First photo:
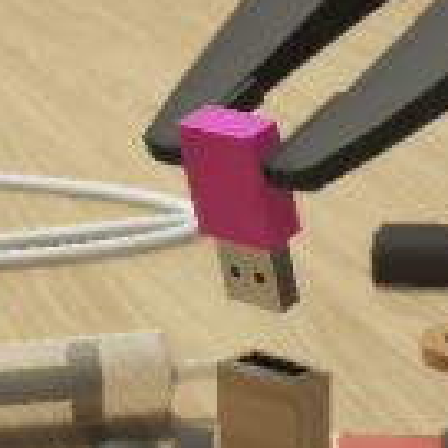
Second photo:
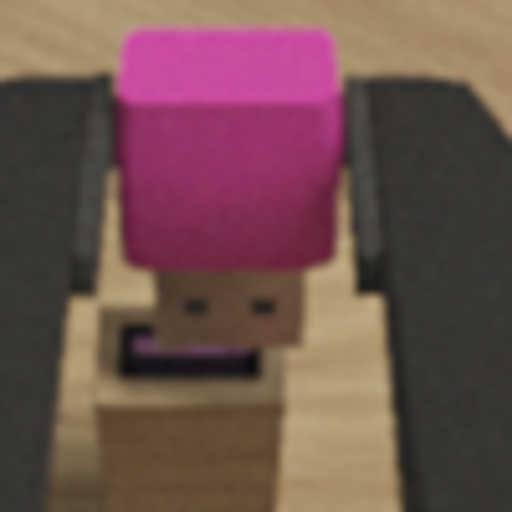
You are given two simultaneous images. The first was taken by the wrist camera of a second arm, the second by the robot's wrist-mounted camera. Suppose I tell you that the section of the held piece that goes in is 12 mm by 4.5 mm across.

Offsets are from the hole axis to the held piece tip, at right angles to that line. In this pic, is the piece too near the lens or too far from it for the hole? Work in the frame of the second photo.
Too near
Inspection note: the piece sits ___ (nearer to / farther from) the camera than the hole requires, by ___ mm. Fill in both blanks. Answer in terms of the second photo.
Nearer to, 2 mm
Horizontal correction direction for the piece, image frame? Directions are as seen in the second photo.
left
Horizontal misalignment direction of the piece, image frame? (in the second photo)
right
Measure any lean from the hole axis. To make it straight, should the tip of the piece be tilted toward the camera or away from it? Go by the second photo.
The tip should be tilted 13.8° away from the camera.
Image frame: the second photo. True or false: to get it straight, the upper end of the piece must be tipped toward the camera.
True
